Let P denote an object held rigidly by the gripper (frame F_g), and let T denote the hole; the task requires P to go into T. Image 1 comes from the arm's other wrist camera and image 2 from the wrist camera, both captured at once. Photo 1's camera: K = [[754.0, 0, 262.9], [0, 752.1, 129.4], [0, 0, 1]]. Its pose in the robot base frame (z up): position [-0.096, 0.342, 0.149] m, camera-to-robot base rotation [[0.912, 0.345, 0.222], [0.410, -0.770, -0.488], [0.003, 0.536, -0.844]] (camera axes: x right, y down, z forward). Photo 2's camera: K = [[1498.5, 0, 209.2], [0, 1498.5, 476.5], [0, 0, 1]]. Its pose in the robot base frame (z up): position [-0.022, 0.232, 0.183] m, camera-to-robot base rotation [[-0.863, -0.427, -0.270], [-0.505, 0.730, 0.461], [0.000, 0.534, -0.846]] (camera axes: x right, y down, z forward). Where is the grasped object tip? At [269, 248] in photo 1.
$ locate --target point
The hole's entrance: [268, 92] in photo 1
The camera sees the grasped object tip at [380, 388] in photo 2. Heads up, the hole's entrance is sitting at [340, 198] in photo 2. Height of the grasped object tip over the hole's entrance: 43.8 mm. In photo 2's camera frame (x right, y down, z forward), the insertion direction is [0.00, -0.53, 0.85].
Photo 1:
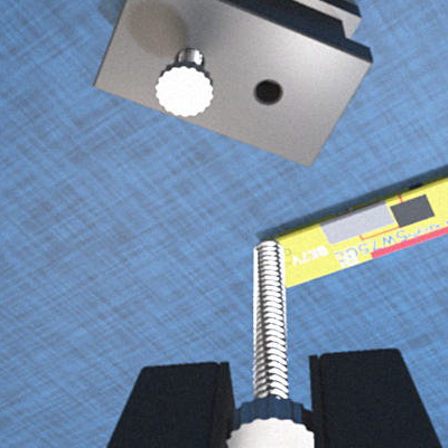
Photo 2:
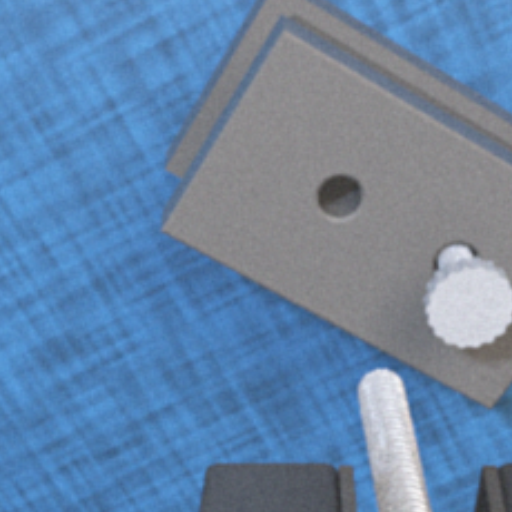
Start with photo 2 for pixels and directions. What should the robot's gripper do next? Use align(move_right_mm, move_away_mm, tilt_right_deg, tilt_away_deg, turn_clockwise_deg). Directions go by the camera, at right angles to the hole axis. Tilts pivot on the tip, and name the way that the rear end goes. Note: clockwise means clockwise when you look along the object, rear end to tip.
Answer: align(-0.3, 0.1, 0, 0, 0)
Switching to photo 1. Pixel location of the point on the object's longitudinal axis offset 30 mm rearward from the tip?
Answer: [271, 439]
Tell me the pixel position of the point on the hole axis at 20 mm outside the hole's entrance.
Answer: [269, 151]
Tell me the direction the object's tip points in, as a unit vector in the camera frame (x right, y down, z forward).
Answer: [0.00, -0.54, 0.84]
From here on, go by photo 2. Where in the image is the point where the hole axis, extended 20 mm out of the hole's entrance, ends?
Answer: [354, 274]
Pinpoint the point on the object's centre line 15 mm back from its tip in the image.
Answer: [398, 482]
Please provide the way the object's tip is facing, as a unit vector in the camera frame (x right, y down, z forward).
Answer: [0.00, -0.53, 0.85]
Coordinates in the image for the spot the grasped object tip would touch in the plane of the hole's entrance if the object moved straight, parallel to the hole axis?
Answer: [342, 197]
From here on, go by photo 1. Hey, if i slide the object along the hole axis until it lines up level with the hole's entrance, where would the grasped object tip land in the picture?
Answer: [267, 93]
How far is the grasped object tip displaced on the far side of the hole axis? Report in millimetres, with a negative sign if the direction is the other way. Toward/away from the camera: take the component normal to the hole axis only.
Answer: 0.2
